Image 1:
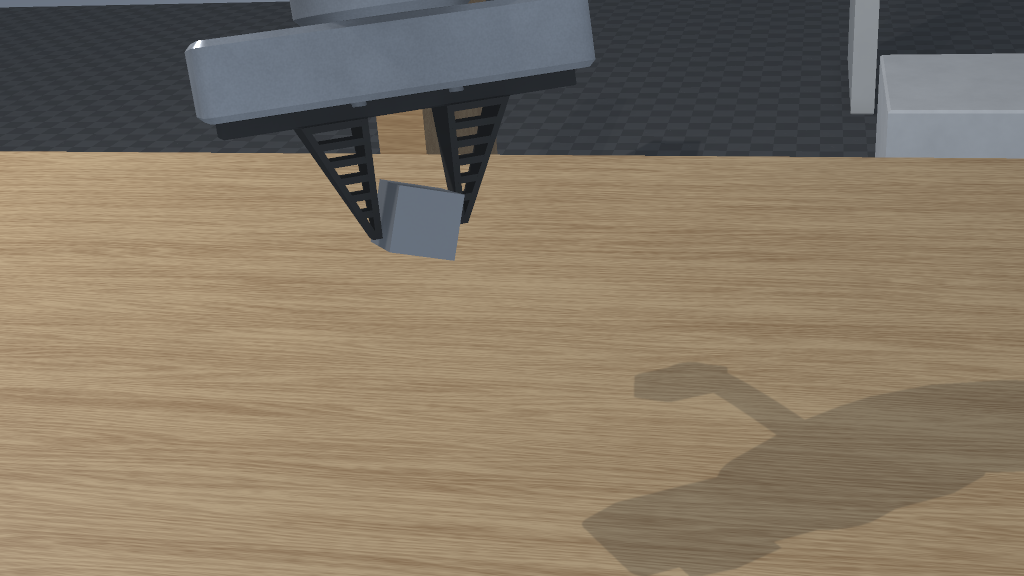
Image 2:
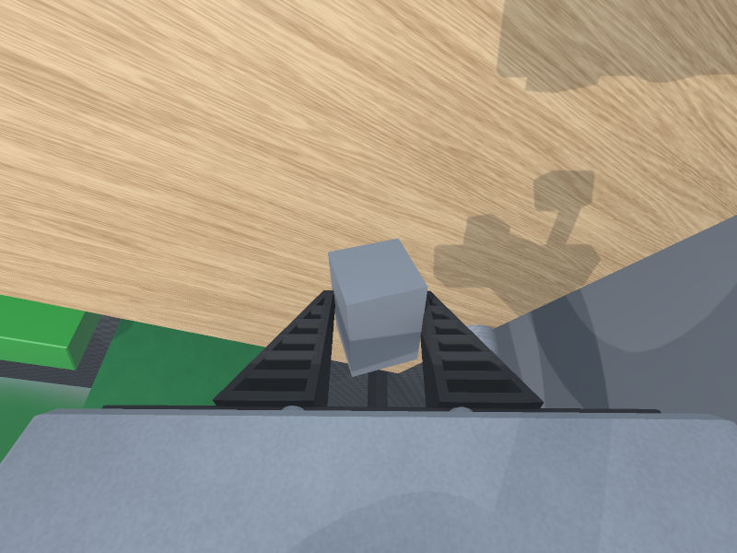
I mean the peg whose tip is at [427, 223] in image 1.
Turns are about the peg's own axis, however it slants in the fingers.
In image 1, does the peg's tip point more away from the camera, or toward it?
Toward
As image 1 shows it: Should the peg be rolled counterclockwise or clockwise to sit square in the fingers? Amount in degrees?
Counterclockwise, 18 degrees
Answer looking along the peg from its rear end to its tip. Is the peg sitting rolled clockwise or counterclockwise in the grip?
Counterclockwise
